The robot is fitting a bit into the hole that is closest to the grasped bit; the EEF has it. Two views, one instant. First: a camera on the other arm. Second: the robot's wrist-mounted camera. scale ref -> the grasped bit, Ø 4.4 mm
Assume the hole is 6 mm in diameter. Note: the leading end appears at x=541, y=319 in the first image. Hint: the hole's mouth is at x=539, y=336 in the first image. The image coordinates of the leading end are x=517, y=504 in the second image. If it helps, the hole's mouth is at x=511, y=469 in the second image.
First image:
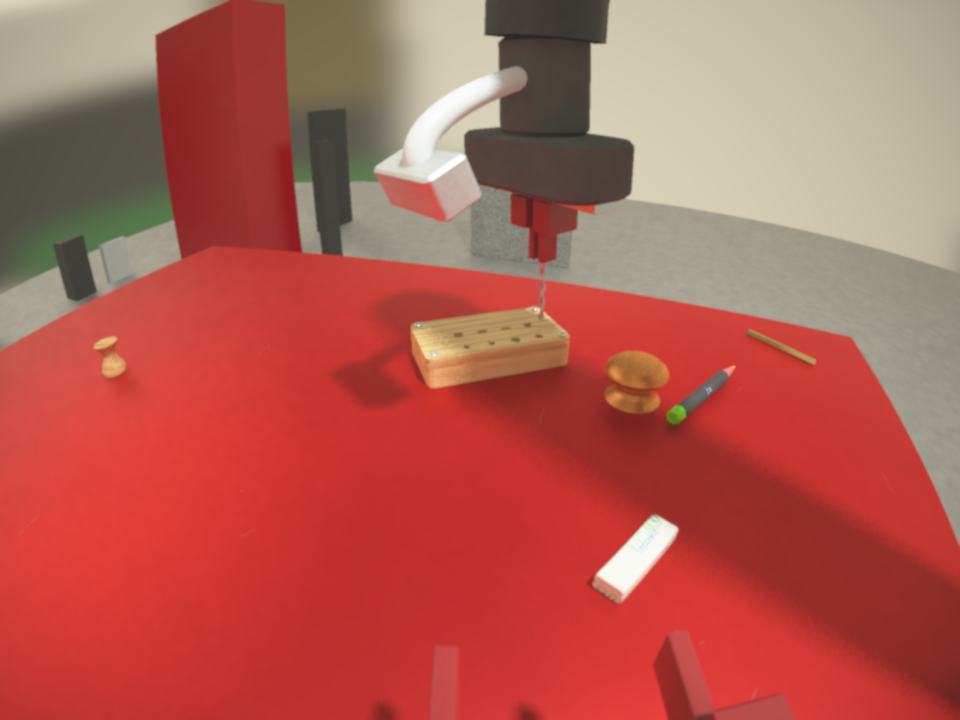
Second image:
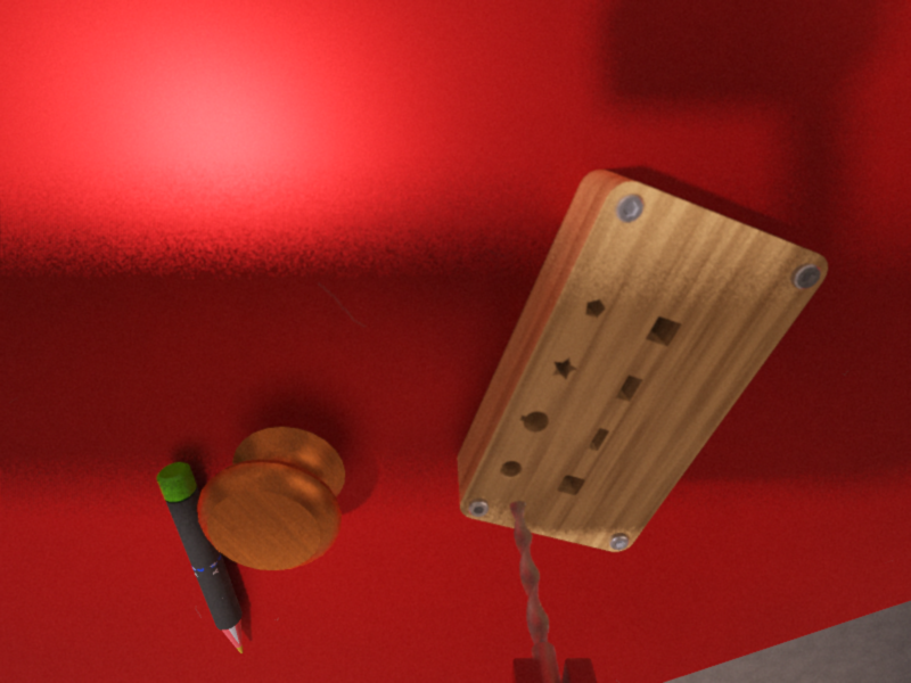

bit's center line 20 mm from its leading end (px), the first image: x=542, y=293
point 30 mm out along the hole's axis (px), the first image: x=541, y=296
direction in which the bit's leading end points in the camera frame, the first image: [0.03, 0.84, 0.53]
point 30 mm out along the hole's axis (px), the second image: x=528, y=558
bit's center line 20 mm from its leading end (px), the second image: x=528, y=566
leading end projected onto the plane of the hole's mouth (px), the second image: x=511, y=472
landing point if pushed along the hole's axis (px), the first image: x=540, y=335
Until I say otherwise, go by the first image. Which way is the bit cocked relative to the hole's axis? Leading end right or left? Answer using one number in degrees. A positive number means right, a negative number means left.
1
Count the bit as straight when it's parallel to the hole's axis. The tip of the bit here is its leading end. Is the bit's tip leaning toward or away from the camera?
It's leaning away from the camera.
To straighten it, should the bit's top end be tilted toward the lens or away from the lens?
Away from the lens, 3 degrees.
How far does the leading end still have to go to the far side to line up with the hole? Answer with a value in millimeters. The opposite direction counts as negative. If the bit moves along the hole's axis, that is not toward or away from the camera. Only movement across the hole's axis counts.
-1
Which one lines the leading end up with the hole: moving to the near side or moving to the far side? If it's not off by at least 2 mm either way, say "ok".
ok
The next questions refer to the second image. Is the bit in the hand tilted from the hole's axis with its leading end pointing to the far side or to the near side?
far side
